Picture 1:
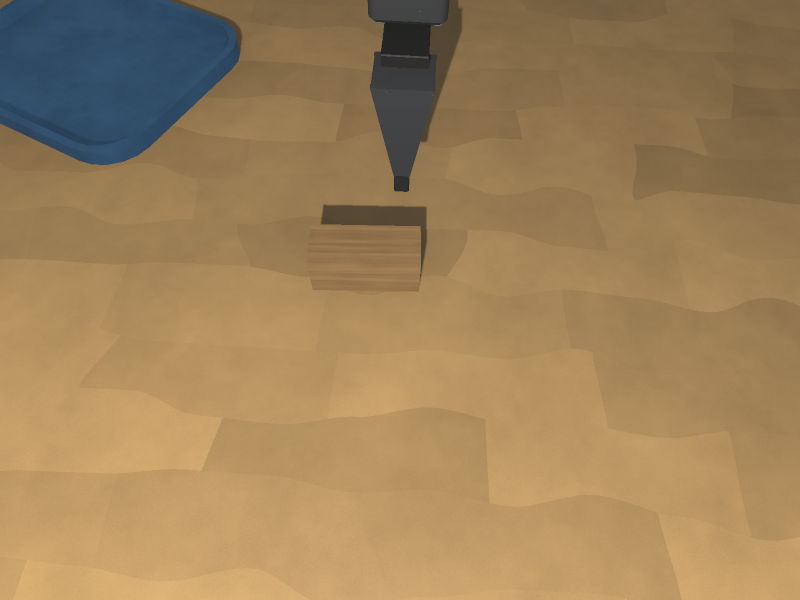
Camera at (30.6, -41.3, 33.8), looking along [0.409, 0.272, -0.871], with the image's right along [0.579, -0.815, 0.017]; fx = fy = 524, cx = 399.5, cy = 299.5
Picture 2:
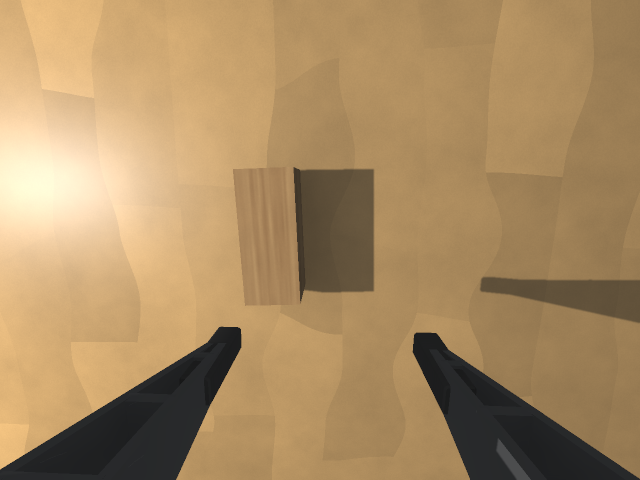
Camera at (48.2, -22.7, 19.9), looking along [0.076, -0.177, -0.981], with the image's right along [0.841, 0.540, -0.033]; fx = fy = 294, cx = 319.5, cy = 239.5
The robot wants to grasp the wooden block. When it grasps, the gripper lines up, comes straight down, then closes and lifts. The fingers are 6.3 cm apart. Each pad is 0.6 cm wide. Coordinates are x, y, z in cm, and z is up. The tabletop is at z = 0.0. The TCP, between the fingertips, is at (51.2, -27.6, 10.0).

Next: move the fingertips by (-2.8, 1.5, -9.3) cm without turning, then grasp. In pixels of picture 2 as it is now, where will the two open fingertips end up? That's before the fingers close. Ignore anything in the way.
(257, 226) and (352, 228)

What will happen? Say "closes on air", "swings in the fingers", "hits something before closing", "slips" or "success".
hits something before closing

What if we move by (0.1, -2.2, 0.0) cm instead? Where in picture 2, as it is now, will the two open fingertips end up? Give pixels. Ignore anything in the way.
(215, 381) and (379, 387)

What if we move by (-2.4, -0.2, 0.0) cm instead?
(183, 308) and (356, 313)
